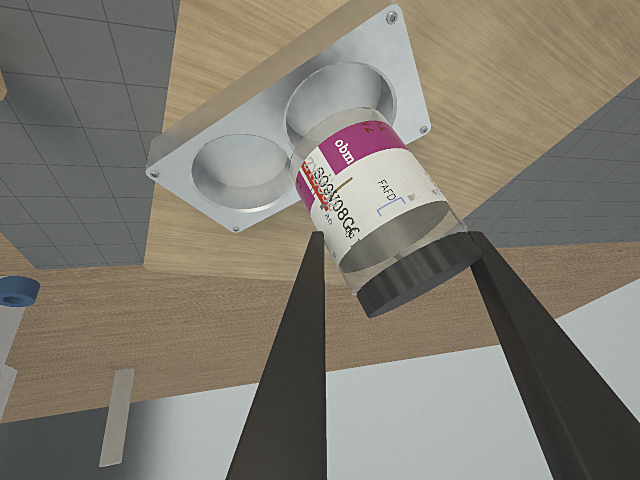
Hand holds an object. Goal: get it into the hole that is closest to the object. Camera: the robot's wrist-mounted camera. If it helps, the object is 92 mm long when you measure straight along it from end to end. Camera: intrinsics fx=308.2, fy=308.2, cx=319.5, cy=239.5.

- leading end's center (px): [336, 151]
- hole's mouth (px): [340, 122]
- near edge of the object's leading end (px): [326, 118]
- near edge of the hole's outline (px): [323, 71]
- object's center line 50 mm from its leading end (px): [379, 219]
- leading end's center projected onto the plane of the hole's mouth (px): [327, 123]
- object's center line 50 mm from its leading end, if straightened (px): [359, 216]
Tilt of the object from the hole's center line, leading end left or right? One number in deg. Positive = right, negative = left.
-11
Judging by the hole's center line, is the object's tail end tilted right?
yes
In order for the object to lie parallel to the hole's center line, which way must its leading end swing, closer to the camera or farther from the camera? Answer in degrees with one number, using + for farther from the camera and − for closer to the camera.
+14
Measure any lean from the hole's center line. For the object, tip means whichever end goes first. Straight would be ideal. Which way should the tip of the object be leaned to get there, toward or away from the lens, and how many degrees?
Away from the lens, 14°
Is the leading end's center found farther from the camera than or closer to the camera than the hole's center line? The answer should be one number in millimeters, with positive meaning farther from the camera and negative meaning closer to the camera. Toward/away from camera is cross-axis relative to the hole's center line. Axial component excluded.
-3.3
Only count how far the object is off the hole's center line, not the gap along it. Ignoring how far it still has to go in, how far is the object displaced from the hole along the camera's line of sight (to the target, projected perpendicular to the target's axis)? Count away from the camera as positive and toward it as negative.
-3.3 mm
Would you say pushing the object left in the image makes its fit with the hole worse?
Yes
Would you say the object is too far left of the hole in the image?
Yes
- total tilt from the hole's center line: 18 degrees
